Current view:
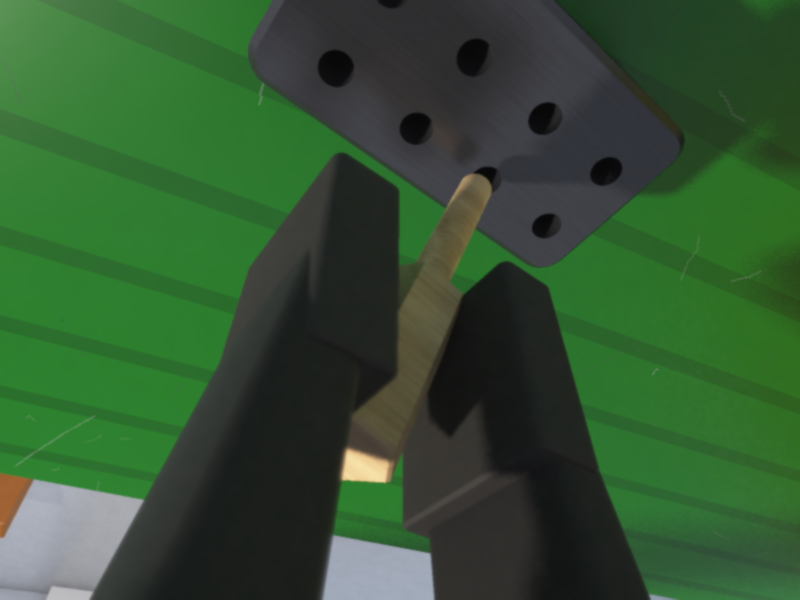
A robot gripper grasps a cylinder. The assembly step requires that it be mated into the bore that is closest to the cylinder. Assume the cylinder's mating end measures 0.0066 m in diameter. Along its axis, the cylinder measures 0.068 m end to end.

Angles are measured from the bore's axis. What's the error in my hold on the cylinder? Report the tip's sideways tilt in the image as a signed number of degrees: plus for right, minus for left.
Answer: 20°
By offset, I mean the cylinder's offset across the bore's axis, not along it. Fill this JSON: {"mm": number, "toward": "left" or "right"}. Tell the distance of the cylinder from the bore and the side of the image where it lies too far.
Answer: {"mm": 2, "toward": "left"}
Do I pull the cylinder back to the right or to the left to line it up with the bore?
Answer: right
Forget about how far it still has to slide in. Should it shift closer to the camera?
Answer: No
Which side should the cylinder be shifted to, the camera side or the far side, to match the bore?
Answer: The far side, 4 mm.
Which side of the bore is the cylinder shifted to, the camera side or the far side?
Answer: The camera side, 4 mm.
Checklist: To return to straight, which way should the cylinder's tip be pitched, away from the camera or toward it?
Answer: The tip should be pitched 8° toward the camera.
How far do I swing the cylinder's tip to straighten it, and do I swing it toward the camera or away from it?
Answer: 8°, toward the camera
